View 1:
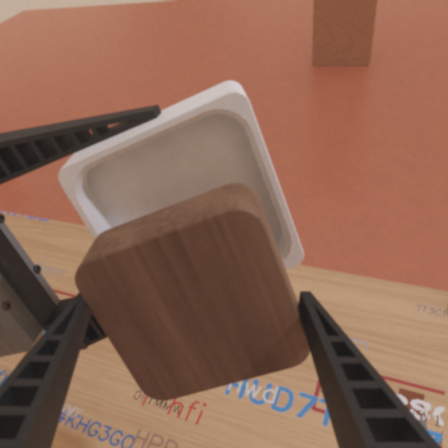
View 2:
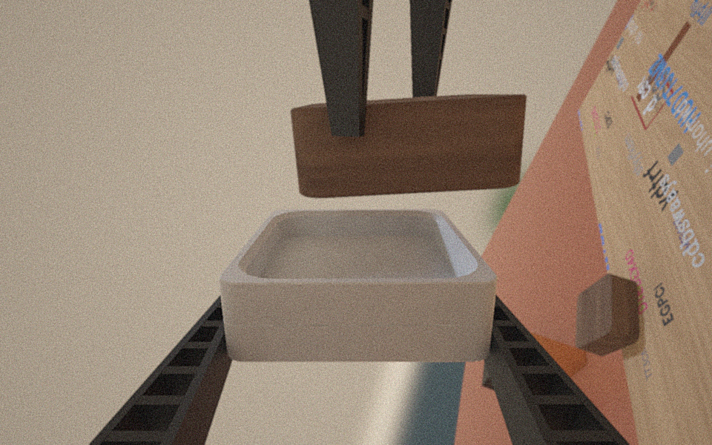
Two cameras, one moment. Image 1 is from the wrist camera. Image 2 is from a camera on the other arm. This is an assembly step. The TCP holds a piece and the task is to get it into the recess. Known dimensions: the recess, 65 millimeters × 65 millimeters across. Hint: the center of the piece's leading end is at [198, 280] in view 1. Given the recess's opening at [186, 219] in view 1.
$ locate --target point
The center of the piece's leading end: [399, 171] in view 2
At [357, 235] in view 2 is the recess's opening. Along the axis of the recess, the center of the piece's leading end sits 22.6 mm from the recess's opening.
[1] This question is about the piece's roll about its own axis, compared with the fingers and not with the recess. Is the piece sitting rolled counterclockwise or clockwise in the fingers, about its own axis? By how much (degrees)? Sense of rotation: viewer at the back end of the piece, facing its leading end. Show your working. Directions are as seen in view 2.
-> Across its leading end, its midline runs from [309, 176] to [491, 166]
Square in the fingers, that would run from [320, 169] to [496, 173]
So it's rolled about 23° counterclockwise
Answer: counterclockwise, 23°
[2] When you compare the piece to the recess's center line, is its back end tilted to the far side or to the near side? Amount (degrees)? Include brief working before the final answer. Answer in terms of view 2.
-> If it were straight, the piece would be seen about 81° from end-on
It's seen about 79° from end-on
Its back end leans 81 - 79 = 2° to the near side, so its leading end points to the far side
Answer: near side, 2°
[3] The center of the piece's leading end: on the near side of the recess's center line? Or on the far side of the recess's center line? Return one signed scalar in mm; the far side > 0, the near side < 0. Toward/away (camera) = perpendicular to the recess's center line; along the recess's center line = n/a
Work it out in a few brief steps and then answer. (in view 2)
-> View 2: leading end at [399, 171], recess at [357, 235]
View 1: leading end at [198, 280], recess at [186, 219]
Let g be the gap along the axis, d the offset away from view 2's camera, and s the offset to the right in view 2
s ≈ 13.9 mm
In view 2 it looks 21.1 mm out along the axis: 0.95 g + 0.32 d - 0.02 s = 21.1
In view 1 it looks 5.2 mm across the axis (right is positive): 0.92 d + 0.39 s = 5.2
Solving: g = 22.6 mm, d = -0.2 mm
Answer: -0.2
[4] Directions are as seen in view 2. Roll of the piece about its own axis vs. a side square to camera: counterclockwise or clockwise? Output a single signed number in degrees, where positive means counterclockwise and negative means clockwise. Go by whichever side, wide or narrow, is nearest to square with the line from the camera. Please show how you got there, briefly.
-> Across its leading end, its midline runs from [309, 176] to [491, 166]
Square to the camera, that would run from [310, 174] to [493, 168]
So it's rolled about 5° counterclockwise
Answer: 5
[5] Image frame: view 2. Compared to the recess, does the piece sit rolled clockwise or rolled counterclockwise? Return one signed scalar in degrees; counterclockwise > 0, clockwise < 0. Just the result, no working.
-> -1
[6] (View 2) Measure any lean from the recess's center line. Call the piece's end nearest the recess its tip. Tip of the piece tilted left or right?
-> Right
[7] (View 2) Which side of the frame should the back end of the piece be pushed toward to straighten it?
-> Right
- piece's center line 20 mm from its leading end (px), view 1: [195, 313]
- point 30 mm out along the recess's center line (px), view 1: [184, 259]
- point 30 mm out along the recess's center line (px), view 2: [357, 148]
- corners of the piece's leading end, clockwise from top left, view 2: [318, 161], [467, 152], [530, 187], [294, 200]
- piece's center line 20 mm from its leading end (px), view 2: [398, 107]
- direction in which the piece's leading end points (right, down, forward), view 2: [0.06, 0.95, 0.32]
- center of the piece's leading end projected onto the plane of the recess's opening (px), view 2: [397, 236]
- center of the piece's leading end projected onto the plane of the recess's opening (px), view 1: [198, 249]
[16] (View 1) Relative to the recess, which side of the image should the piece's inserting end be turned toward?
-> Left
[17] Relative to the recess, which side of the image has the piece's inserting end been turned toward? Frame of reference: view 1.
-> Right
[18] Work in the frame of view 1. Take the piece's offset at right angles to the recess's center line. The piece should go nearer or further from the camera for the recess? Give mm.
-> Nearer, 13.0 mm.
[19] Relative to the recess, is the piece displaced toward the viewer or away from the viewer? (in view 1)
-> Away from the viewer
